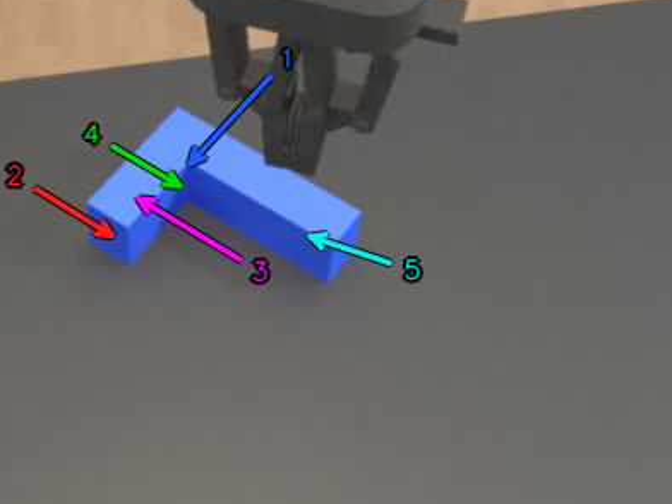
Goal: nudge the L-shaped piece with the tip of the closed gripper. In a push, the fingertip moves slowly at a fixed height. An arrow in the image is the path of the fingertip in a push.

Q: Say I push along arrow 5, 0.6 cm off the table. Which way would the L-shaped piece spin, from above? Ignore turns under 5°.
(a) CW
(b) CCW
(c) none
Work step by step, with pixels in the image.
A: The push goes from (389, 262) to (310, 236).
In the image, it goes mostly left.
The center of mass is at (216, 196). Projected to the push's height, it's at (216, 207).
The push's line passes through the center of mass.
Pushing left, through the center of mass, slides it with almost no turn.
Answer: c
